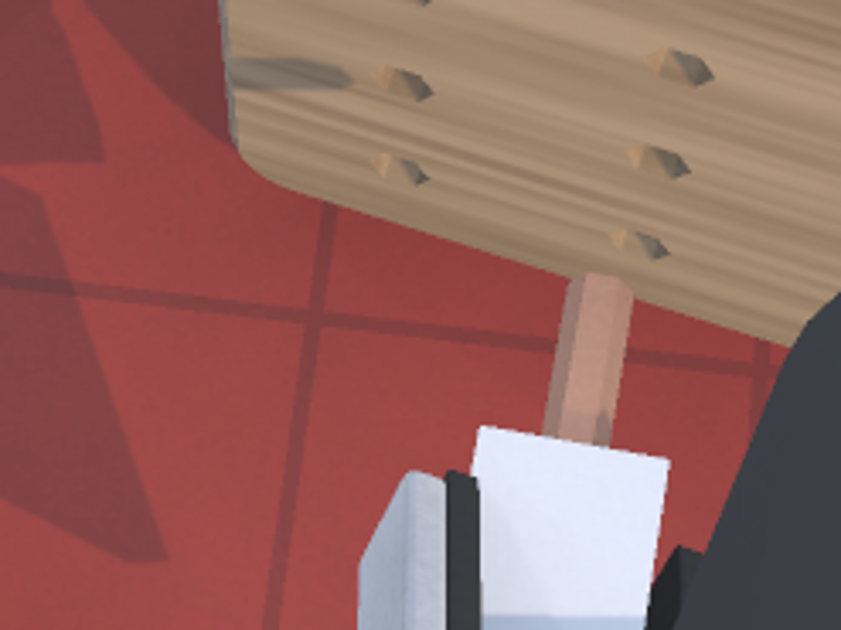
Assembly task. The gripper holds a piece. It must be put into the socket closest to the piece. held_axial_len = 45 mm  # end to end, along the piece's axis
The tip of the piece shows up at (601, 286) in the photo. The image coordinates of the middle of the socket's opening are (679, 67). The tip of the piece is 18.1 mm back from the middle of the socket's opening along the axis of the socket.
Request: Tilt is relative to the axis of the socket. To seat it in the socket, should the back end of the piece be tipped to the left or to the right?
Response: left
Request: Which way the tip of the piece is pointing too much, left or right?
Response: It points too much to the left.
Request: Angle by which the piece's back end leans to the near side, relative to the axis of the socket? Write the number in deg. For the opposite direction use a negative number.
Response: +2
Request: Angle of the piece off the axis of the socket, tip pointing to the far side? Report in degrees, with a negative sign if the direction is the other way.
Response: +2
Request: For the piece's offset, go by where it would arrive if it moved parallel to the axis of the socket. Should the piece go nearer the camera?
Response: Yes
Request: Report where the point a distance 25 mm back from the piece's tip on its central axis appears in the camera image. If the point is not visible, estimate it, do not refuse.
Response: (548, 600)
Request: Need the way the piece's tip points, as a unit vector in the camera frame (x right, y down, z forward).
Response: [0.21, -0.86, 0.46]
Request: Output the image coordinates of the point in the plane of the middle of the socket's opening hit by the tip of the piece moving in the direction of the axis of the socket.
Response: (668, 84)
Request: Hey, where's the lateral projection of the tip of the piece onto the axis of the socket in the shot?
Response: (612, 272)
